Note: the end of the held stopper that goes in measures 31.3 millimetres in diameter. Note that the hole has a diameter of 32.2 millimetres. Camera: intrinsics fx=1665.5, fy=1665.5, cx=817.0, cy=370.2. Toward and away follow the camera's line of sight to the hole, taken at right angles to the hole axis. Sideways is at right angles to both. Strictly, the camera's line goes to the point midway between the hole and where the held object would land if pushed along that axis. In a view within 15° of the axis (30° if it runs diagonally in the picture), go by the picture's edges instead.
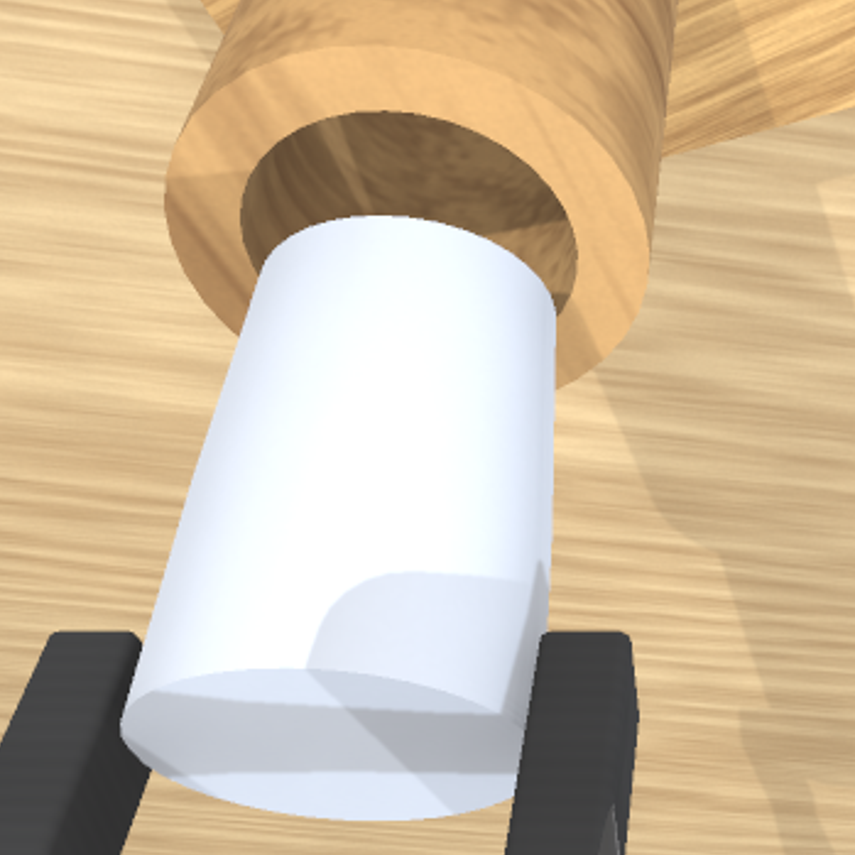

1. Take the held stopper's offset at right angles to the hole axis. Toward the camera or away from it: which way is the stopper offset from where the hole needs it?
Away

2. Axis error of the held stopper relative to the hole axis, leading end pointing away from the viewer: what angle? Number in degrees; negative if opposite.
-10

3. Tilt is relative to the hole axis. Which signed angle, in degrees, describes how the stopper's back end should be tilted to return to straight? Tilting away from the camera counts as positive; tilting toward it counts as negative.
-10°

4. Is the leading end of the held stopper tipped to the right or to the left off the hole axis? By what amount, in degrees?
left, 4°

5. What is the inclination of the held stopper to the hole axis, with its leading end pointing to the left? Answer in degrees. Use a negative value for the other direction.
+4

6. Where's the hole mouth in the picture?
(410, 247)

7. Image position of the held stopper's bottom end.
(409, 308)

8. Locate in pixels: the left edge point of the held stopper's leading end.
(259, 278)

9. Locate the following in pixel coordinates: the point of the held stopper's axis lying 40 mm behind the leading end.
(344, 696)

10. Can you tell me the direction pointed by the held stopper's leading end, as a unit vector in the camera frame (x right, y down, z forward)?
[0.00, -0.83, 0.56]

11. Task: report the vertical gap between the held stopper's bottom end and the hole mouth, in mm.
4.5 mm

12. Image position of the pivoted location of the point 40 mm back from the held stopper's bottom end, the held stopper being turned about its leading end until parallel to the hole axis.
(322, 648)

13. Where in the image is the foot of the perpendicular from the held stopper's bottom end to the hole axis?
(402, 278)

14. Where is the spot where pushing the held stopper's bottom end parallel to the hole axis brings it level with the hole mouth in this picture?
(417, 277)
